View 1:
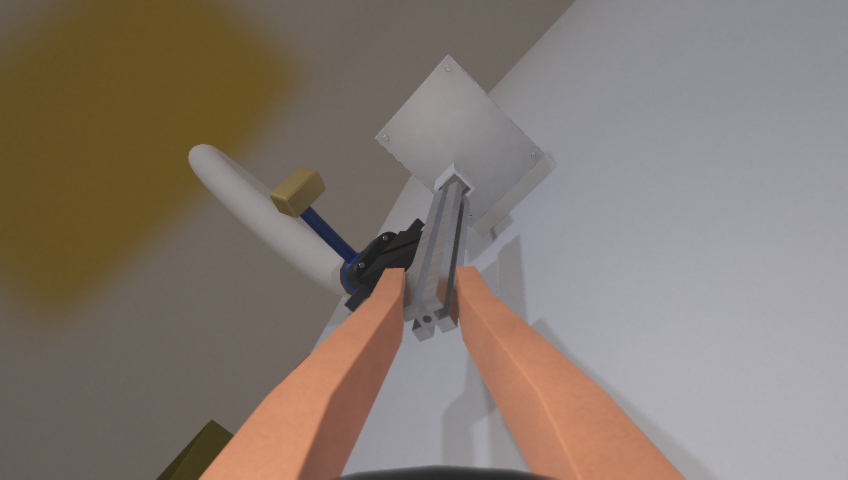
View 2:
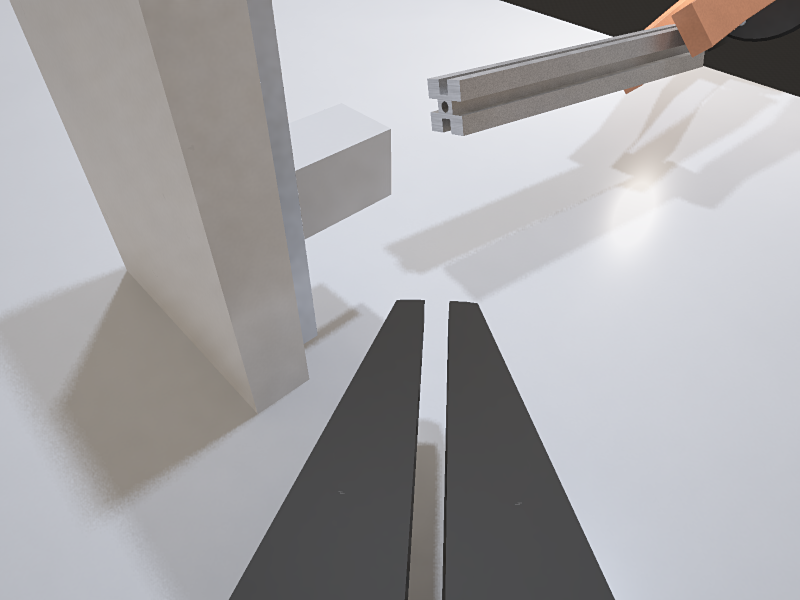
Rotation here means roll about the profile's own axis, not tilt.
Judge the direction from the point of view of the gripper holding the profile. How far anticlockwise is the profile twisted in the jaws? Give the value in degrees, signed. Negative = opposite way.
29
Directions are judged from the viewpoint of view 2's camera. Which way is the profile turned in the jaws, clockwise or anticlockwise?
clockwise
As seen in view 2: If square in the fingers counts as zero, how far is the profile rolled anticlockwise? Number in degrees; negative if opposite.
-29
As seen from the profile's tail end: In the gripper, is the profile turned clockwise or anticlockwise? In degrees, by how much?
anticlockwise, 29 degrees
